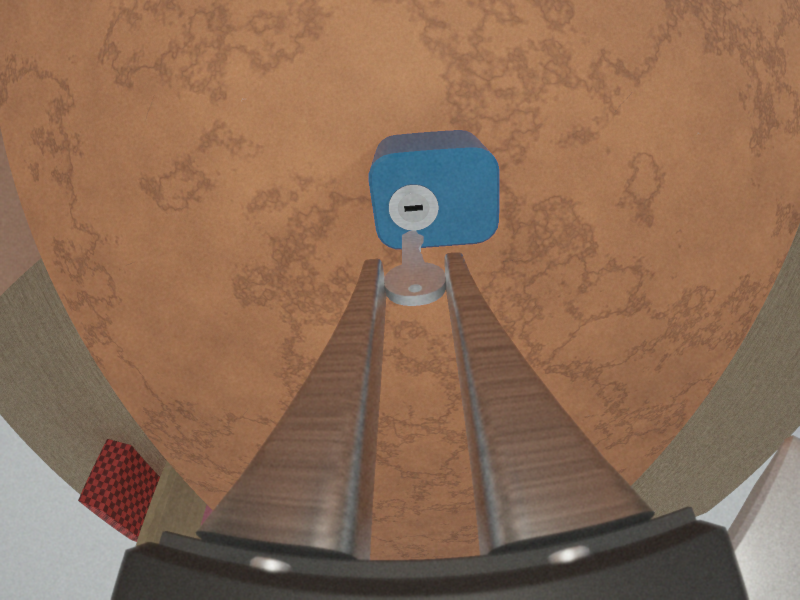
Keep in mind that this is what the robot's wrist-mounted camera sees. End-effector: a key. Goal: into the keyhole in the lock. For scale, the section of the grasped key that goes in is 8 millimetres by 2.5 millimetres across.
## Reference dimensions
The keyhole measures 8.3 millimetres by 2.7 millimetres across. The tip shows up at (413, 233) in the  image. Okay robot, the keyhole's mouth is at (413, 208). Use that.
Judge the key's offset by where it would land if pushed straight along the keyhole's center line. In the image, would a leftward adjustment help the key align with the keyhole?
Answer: No
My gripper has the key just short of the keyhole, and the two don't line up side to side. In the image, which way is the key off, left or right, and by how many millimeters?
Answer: Left, 0.8 mm
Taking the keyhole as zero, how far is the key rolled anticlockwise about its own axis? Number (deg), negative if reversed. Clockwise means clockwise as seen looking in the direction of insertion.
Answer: -0.3
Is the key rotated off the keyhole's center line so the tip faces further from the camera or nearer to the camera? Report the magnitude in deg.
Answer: 0.0°
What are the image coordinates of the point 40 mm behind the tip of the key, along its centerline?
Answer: (415, 293)
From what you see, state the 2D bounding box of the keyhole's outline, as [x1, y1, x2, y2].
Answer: [404, 204, 423, 211]
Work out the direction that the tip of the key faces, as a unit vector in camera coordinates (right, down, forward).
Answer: [0.01, -0.59, 0.81]
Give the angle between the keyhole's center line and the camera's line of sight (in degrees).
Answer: 21.9°
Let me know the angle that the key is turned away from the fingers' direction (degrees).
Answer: 0.0°
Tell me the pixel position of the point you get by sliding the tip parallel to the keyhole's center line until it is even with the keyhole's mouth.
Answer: (411, 209)
